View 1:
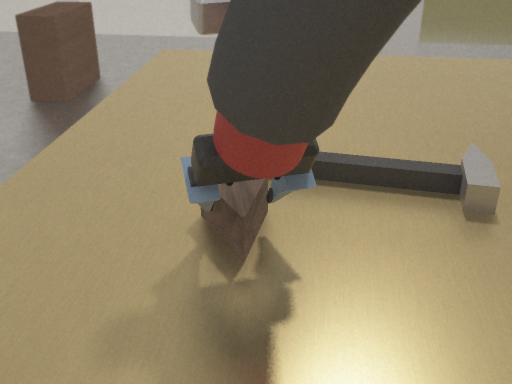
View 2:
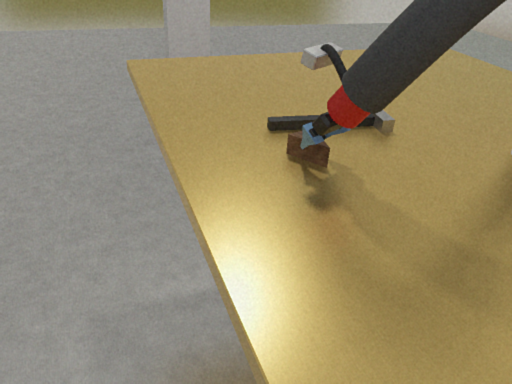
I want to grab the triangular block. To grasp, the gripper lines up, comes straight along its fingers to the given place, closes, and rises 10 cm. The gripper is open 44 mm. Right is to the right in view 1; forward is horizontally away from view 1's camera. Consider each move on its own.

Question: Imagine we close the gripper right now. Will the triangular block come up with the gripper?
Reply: Yes

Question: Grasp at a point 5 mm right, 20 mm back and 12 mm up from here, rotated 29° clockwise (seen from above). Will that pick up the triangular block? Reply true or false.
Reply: false

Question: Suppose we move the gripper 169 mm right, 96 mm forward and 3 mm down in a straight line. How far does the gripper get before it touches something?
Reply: About 4 mm
